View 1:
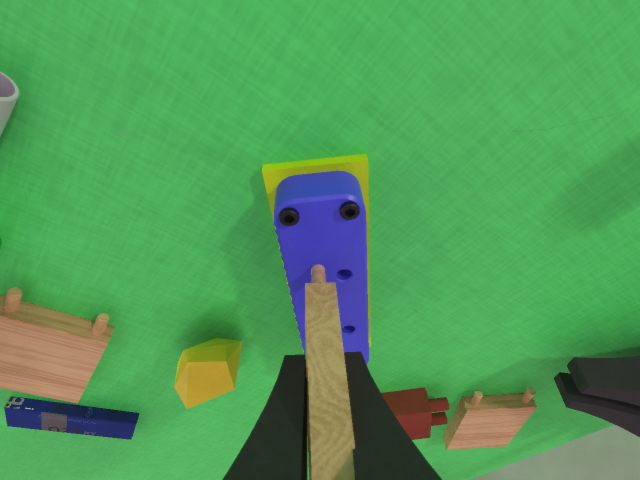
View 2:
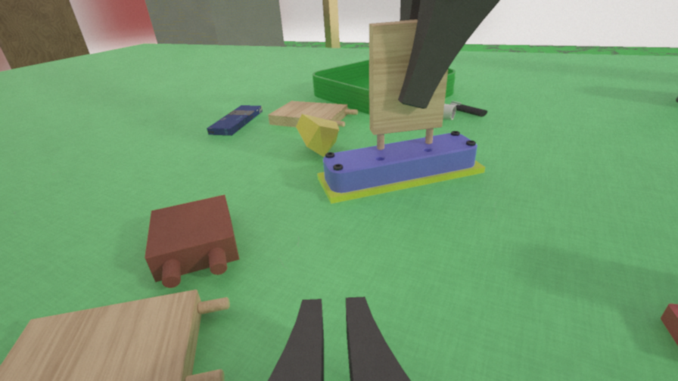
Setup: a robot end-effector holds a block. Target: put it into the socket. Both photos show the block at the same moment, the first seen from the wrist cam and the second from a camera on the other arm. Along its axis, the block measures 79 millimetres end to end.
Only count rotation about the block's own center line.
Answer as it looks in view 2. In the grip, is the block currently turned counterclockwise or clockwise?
Clockwise

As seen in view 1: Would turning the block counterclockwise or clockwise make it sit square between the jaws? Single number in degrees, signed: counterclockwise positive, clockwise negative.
3

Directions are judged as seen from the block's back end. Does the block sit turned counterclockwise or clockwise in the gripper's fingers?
Clockwise
